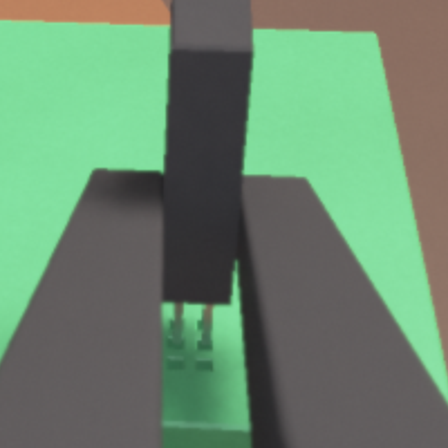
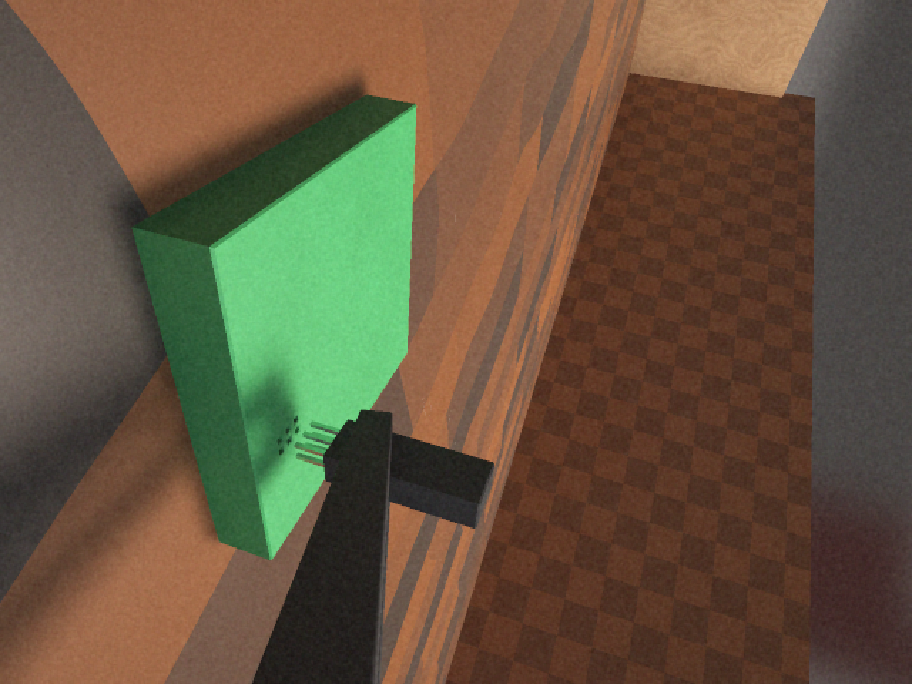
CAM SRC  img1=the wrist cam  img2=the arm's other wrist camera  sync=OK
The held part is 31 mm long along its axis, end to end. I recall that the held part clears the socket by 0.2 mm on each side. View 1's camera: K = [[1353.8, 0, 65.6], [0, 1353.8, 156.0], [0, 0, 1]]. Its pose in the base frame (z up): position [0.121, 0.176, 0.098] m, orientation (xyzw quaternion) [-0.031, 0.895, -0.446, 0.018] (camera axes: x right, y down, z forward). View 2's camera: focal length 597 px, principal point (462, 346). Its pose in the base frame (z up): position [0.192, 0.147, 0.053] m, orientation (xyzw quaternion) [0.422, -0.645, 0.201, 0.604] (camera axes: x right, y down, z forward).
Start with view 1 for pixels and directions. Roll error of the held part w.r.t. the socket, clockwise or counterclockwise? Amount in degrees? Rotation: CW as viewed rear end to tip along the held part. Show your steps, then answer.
Across its tip, its midline runs from (172, 319) to (210, 321)
Matched to the socket, that would run from (172, 319) to (210, 321)
So it's rolled about 0°
Answer: 0°
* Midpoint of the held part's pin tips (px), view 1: (191, 320)
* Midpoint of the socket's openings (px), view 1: (190, 343)
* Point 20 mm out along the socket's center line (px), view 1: (202, 167)
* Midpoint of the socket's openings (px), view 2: (289, 435)
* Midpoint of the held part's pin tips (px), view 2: (304, 439)
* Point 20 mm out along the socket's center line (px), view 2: (400, 469)
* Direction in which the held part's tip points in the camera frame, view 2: [-0.95, -0.25, 0.19]
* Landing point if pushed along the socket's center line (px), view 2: (289, 434)
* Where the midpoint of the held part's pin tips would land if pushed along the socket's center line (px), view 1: (189, 342)
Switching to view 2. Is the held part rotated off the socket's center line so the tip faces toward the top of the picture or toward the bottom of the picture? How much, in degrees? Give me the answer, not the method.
0°
